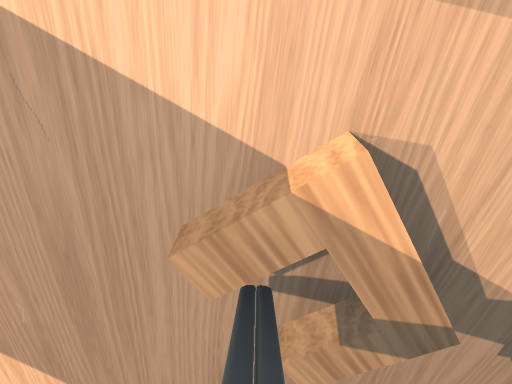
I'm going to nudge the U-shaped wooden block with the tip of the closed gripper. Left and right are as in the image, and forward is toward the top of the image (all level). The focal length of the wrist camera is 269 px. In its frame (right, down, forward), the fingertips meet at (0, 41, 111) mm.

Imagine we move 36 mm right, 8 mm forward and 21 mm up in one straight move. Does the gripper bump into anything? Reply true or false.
false
